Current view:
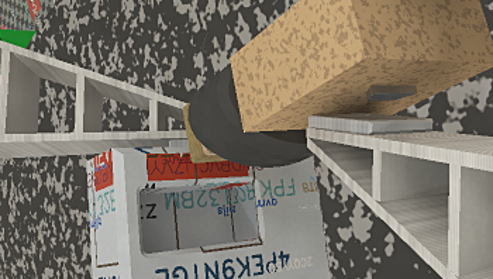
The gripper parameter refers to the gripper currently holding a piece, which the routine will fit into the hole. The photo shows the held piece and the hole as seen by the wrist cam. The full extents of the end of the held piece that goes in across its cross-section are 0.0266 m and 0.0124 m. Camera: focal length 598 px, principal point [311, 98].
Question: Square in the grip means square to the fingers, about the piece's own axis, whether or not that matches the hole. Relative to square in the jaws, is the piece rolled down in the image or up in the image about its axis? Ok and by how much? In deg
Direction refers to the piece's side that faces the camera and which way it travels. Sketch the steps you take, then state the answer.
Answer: Across its tip, its midline runs from [234, 108] to [244, 159]
Square in the fingers, that would run from [234, 108] to [244, 159]
So it's rolled about 0°
Final answer: 0 degrees
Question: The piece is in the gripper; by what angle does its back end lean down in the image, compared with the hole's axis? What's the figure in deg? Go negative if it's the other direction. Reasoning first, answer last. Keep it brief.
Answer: Tip at [239, 133]
50 mm back along its center line: [392, 39]
If it were straight, that would be at [405, 64]
The difference has a component of 27.3 px up in the image
At about 6.31 px/mm, that's 27.3 / 6.31 = 4.3 mm
Its back end leans asin(4.3 / 50) = 5° that way, so its tip points down in the image
Final answer: -5
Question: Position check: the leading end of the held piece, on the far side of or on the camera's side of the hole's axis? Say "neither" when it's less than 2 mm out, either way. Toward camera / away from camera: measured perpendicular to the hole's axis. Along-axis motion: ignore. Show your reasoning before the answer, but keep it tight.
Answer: Tip at [239, 133], hole at [204, 214]
Gap along the axis ≈ 2.9 mm
Pushed straight in, it lands at [232, 136]
Its miss has a component of 50.6 px away from the camera
Scale that way ≈ 4.03 px/mm
Offset = 50.6 / 4.03 = 12.6 mm
Final answer: Far side
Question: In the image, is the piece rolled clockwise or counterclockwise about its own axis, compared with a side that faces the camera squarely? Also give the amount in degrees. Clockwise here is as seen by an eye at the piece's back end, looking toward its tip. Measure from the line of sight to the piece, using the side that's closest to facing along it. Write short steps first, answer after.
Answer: Across its tip, its midline runs from [234, 108] to [244, 159]
Square to the camera, that would run from [225, 110] to [253, 156]
So it's rolled about 25° clockwise
Final answer: 25 degrees clockwise
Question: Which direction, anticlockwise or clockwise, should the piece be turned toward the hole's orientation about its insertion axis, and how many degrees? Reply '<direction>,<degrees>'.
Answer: clockwise,2
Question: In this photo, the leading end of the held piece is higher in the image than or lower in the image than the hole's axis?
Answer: Higher
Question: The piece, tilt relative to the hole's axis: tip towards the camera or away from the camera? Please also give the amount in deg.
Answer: 1 degree away
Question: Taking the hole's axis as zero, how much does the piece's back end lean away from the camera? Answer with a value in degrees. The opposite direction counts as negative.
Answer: -1
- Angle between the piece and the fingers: 22 degrees
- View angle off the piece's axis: 34 degrees
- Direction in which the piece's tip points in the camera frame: [-0.57, 0.34, 0.75]
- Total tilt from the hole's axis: 5 degrees
